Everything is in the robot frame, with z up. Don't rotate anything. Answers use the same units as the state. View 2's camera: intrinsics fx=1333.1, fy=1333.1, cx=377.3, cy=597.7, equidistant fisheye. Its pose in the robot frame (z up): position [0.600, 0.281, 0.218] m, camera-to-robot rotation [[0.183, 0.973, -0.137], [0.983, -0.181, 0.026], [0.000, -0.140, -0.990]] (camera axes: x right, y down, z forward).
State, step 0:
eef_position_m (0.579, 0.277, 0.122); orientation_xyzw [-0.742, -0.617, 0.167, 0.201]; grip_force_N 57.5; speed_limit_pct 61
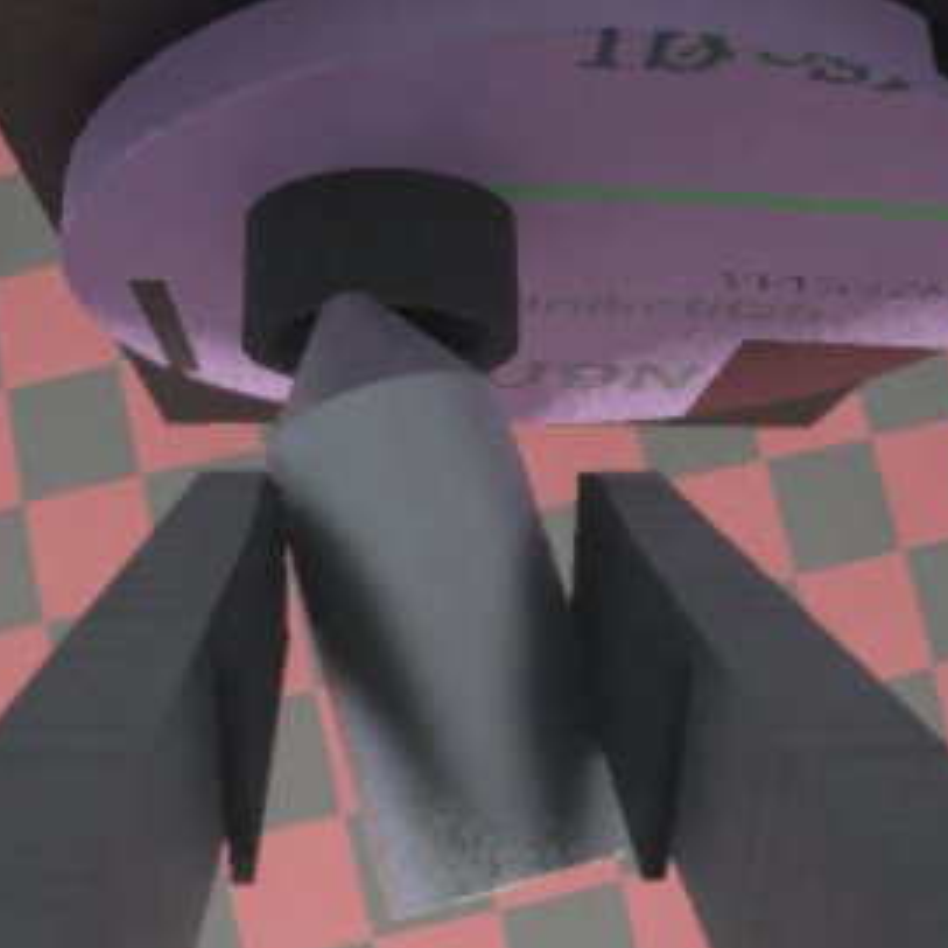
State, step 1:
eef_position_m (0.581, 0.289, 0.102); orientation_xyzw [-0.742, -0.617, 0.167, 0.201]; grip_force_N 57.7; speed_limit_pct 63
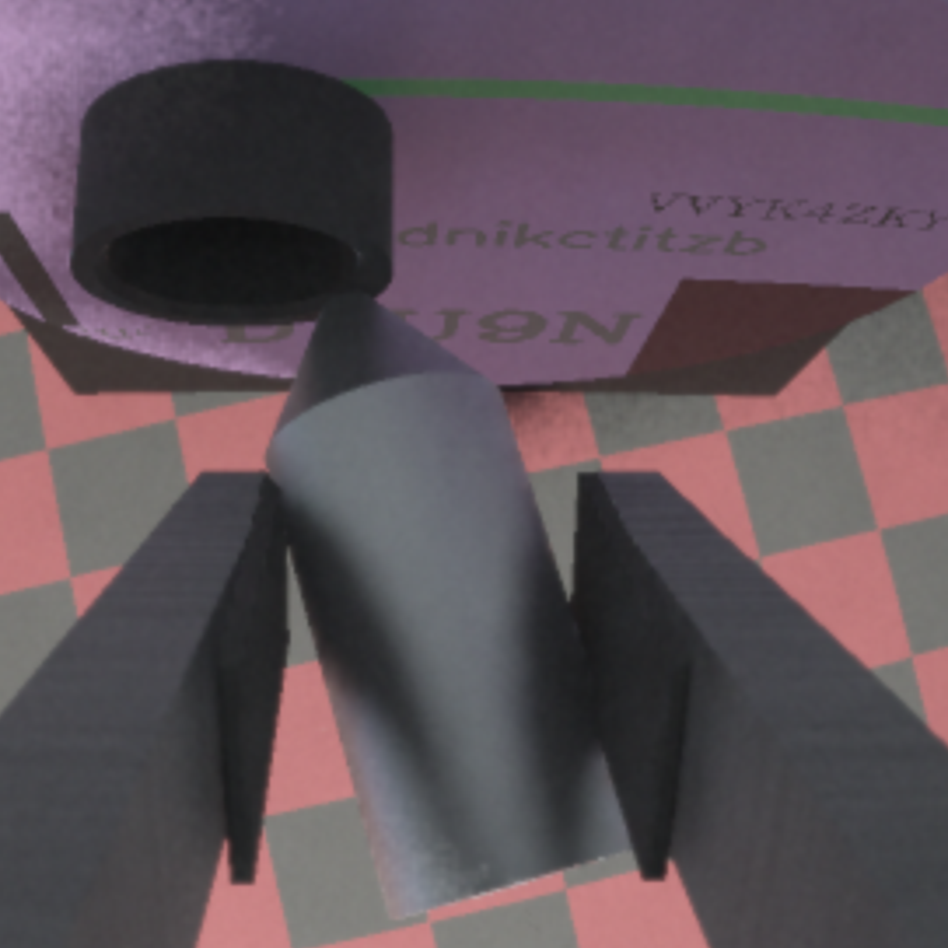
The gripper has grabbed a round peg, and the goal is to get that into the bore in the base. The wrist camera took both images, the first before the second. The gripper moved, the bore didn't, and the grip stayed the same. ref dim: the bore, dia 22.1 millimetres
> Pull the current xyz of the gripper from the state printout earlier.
(0.581, 0.289, 0.102)
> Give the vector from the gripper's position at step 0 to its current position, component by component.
(0.002, 0.012, -0.020)
